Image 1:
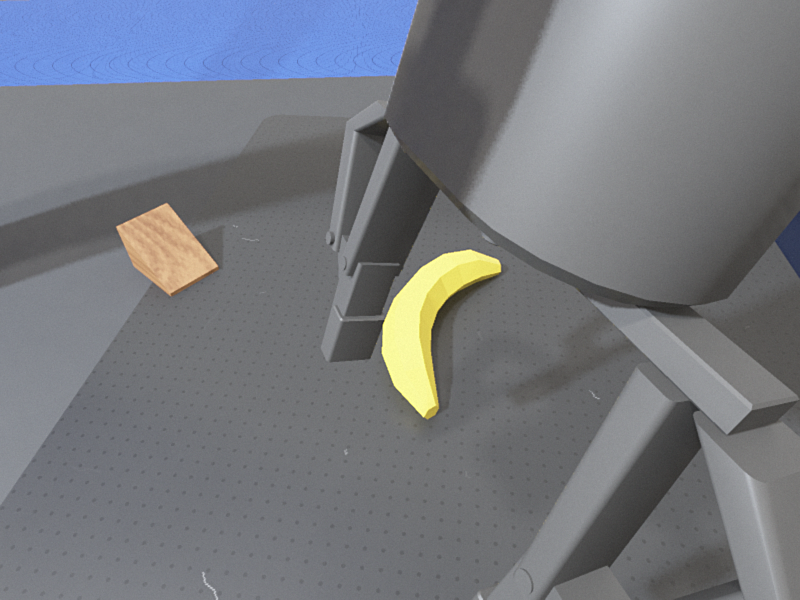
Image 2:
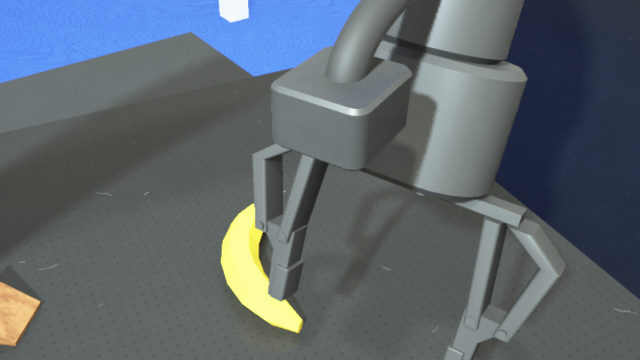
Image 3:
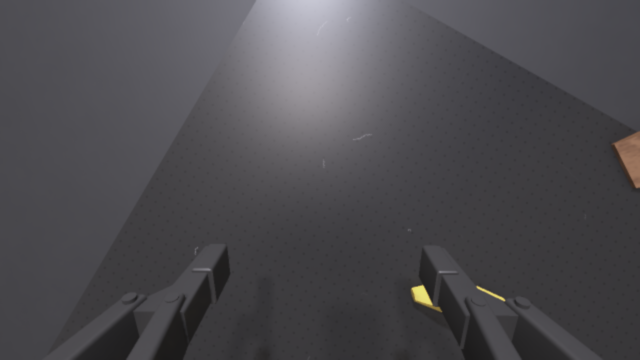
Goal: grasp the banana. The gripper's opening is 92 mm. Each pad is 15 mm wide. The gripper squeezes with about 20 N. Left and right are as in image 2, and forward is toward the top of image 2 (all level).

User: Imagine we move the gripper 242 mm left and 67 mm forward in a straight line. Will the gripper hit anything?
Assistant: No.
